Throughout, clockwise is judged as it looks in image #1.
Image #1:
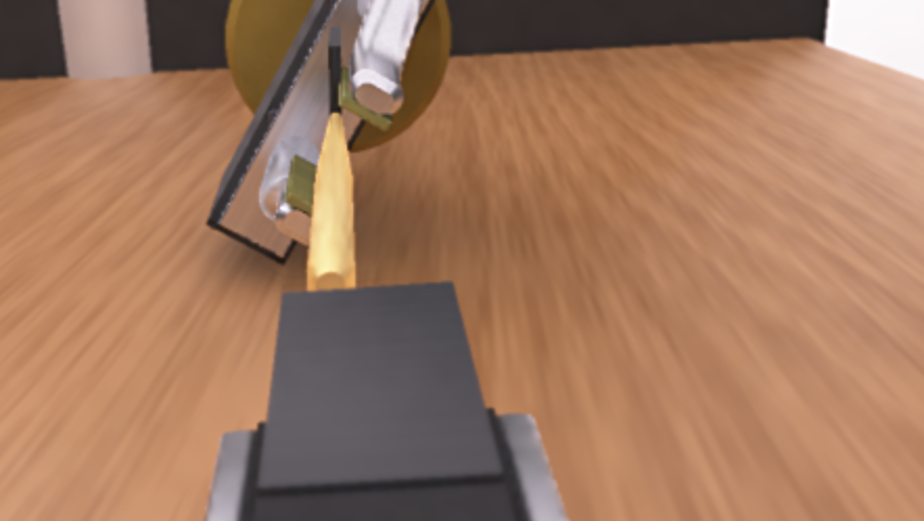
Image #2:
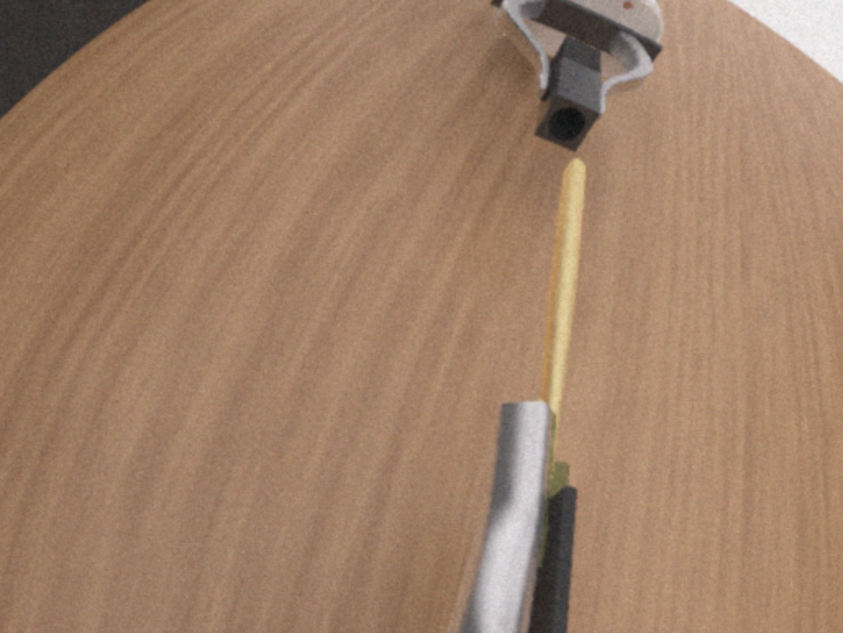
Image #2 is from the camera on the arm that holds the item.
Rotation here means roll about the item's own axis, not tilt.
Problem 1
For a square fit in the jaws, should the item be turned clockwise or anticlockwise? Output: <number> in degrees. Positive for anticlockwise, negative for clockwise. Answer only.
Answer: -30

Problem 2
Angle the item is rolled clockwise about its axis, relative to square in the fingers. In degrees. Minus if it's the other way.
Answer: -30
